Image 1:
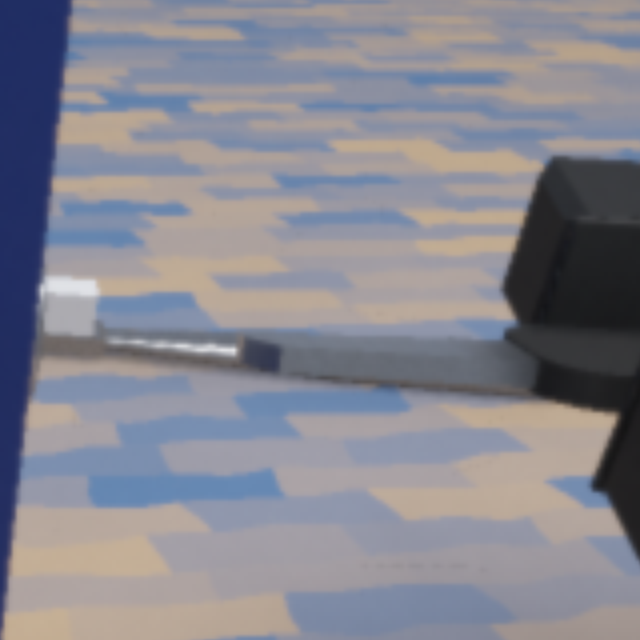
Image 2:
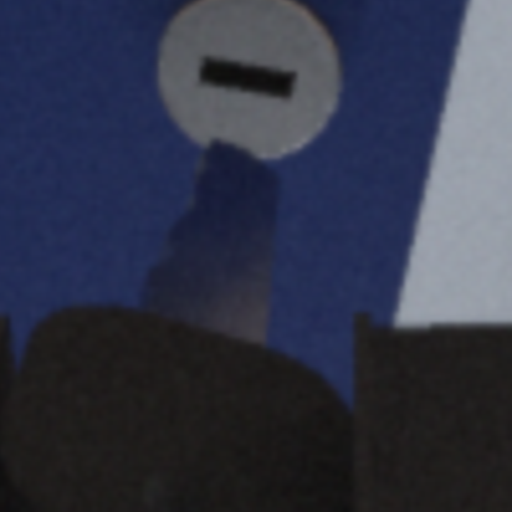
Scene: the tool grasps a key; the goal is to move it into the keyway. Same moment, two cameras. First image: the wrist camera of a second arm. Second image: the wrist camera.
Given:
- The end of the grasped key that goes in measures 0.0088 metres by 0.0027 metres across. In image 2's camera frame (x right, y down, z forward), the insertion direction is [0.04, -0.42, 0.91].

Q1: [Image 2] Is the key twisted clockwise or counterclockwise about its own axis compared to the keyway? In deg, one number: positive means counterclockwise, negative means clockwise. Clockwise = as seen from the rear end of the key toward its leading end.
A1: -9
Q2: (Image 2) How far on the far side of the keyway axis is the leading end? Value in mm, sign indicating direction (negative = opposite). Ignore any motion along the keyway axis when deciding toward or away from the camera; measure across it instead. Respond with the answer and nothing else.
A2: -2
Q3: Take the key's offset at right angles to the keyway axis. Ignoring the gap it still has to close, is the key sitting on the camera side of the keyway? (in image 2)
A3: Yes
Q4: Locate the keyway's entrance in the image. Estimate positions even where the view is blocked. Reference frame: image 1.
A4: [31, 316]
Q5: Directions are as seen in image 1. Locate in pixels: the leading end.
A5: [239, 346]
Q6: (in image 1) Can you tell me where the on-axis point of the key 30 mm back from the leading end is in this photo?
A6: [543, 364]
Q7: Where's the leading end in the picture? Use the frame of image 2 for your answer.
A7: [225, 156]
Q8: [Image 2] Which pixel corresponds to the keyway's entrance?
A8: [247, 77]
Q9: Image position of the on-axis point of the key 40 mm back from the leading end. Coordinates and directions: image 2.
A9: [176, 470]
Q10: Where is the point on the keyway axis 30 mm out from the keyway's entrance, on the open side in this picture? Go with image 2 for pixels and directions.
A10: [207, 235]
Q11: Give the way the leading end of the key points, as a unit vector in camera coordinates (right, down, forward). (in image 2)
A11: [-0.01, -0.43, 0.90]
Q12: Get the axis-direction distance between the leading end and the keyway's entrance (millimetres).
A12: 21 mm
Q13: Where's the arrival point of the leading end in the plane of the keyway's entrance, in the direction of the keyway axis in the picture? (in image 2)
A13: [250, 56]
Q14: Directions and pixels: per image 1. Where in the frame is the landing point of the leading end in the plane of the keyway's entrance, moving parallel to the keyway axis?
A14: [29, 337]
